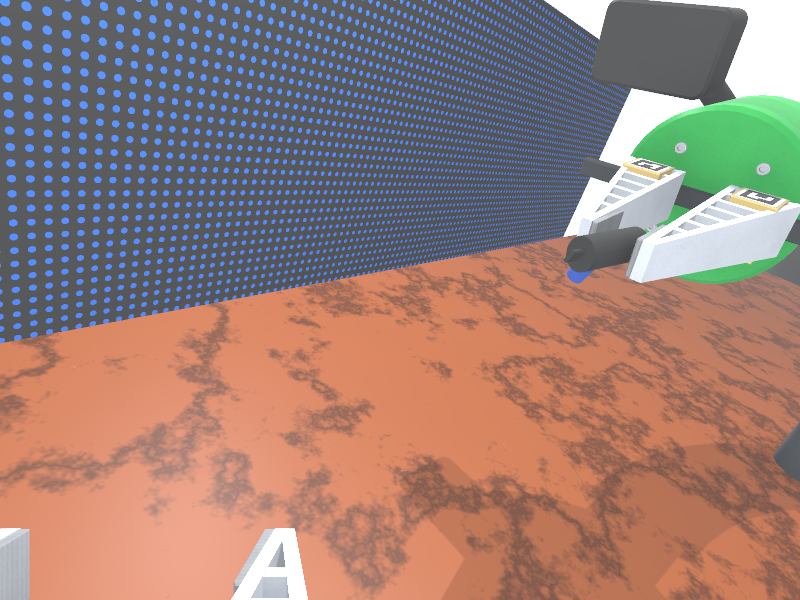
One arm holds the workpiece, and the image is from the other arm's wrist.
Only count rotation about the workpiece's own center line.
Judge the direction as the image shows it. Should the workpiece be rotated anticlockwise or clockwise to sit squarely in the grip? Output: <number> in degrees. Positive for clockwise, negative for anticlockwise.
-28
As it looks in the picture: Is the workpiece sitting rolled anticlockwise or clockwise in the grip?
clockwise
